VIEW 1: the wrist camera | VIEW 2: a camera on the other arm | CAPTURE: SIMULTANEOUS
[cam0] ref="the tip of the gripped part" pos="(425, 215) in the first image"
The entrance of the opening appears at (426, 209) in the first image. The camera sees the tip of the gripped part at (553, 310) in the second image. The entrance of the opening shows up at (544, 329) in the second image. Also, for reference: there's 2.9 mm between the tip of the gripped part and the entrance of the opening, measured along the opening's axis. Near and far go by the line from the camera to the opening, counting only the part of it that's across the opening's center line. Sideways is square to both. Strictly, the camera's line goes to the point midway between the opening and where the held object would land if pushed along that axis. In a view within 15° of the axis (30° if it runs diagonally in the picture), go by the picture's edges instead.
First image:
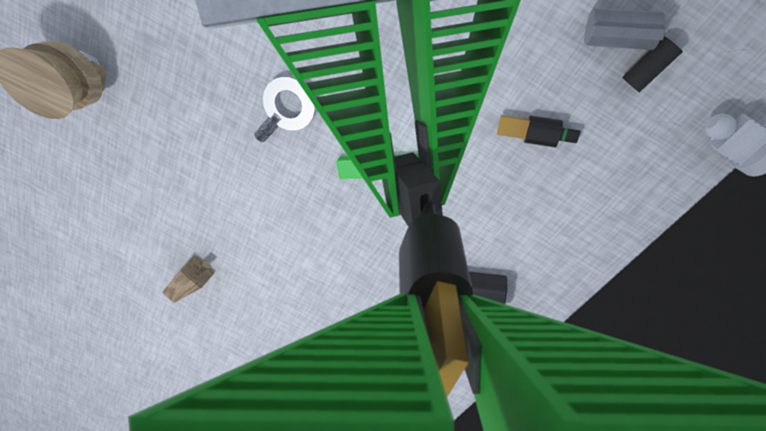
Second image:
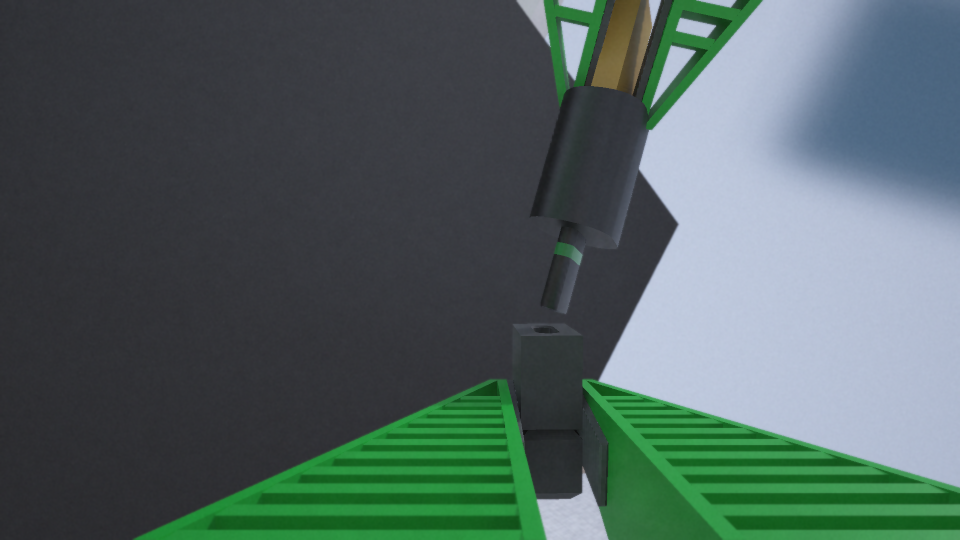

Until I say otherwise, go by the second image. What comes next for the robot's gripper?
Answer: Swing the gripped part's back end 15° to the left and 7° toward the viewer, pivoting on its leading end. Roll it 23° anticlockwise, as seen from its back end. Move the gripped part 1.3 mm to the left. Then push it straight in.
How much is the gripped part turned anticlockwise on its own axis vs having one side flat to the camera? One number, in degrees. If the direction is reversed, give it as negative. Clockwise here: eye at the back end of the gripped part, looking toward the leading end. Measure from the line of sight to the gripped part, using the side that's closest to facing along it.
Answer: -14
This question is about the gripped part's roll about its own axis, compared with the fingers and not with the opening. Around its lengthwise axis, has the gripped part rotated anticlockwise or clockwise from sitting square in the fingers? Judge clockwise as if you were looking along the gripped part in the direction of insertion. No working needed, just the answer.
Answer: Clockwise
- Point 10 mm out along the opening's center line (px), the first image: (440, 226)
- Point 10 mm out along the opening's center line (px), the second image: (544, 264)
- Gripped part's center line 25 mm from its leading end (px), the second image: (595, 156)
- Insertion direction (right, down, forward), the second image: [0.00, 1.00, 0.02]
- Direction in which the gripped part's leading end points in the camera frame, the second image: [-0.27, 0.96, -0.06]
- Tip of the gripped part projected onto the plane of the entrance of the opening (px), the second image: (553, 329)
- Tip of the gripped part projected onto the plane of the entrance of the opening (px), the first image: (422, 210)
